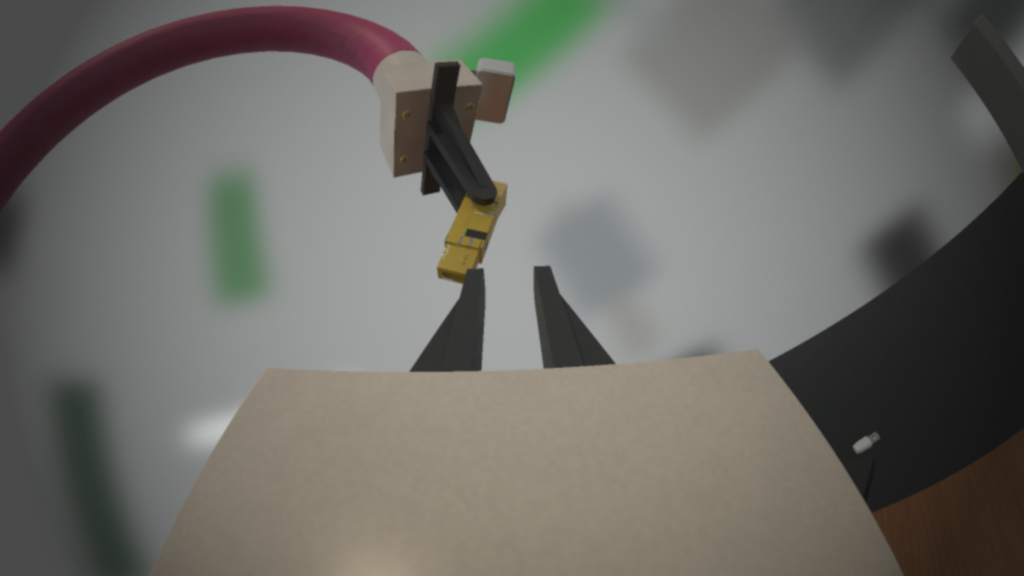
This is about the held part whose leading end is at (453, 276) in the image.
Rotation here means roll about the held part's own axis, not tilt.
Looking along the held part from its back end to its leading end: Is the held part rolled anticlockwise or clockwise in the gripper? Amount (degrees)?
10° clockwise

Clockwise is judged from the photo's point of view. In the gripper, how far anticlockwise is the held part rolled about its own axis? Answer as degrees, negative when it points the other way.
+10

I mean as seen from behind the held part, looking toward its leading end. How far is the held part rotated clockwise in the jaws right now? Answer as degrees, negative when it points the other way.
+10
